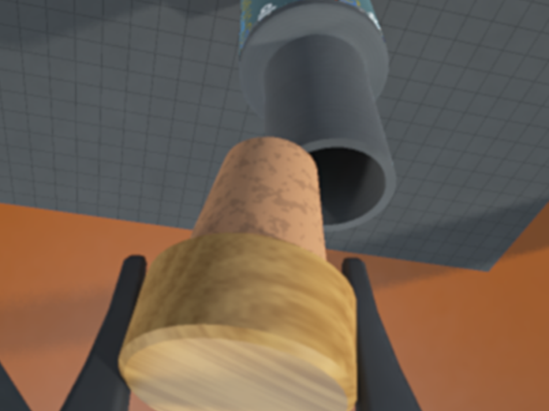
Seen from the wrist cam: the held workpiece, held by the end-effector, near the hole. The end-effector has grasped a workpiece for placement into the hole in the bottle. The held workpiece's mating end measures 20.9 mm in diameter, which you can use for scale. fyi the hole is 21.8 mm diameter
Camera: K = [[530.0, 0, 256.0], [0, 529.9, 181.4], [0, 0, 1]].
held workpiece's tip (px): (269, 173)
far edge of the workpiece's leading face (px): (274, 204)
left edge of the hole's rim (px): (276, 194)
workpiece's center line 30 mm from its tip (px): (245, 327)
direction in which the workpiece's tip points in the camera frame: [0.13, -0.70, 0.70]
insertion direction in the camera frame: [0.00, -0.69, 0.73]
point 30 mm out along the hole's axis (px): (350, 320)

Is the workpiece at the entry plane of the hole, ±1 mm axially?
no
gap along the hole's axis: 8.0 mm
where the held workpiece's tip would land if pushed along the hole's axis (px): (268, 143)
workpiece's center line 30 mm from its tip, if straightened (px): (274, 326)

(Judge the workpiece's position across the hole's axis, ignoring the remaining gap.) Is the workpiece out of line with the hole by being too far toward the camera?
Yes

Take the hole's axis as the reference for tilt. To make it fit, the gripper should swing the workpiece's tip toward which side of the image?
Left

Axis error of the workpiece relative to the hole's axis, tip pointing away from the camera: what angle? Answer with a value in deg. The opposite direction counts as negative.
-1
